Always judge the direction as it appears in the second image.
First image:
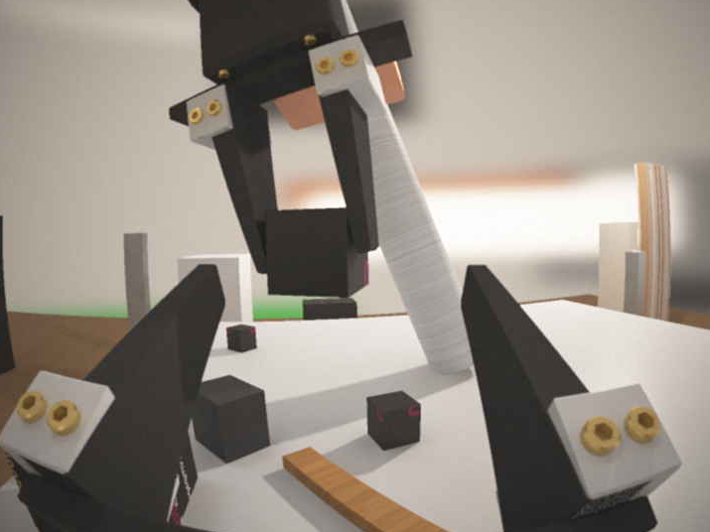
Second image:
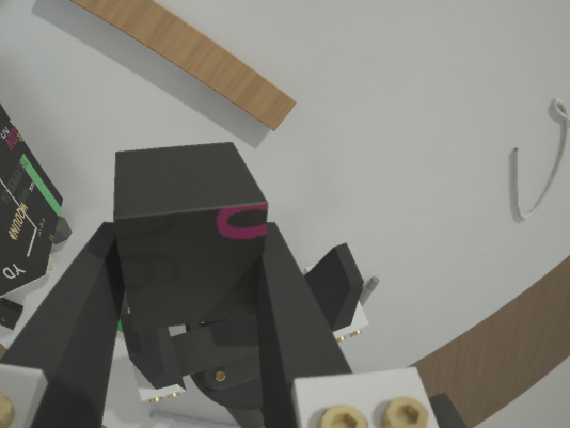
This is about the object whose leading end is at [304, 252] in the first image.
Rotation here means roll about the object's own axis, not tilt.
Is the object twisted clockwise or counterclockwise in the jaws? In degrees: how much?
counterclockwise, 11 degrees
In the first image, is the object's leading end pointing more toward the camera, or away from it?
toward
